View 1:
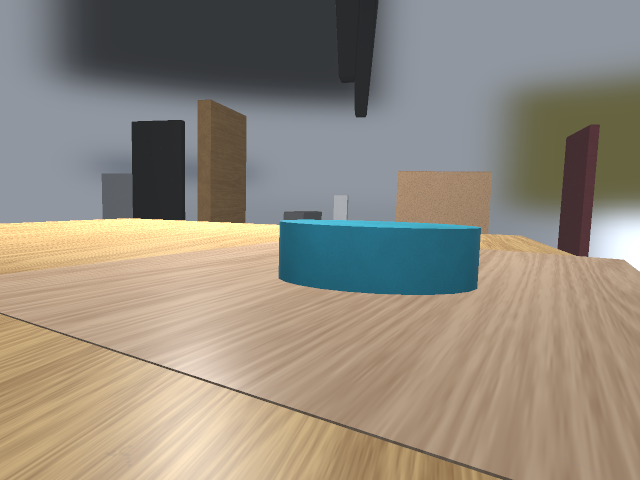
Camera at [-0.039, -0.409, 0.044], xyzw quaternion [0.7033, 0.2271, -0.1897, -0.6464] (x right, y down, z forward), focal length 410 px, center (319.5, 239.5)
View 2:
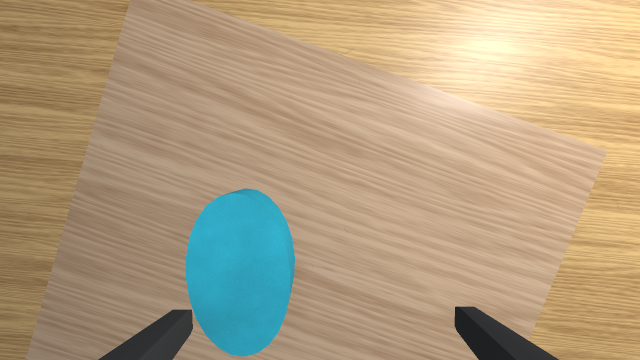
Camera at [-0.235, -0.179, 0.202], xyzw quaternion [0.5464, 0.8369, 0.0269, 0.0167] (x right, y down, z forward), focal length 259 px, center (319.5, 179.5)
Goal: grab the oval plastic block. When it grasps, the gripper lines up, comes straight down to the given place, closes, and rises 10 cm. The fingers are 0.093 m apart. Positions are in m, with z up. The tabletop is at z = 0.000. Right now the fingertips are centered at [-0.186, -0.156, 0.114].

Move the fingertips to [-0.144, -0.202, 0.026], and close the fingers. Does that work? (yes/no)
yes

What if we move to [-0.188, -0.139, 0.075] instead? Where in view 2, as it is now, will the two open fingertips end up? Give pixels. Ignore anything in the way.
[262, 282] and [446, 280]

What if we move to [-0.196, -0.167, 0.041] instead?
[238, 229] and [386, 227]

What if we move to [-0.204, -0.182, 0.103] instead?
[159, 234] and [399, 231]

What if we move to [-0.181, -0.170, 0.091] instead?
[183, 286] and [394, 284]

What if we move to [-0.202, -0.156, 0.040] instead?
[258, 227] and [405, 225]
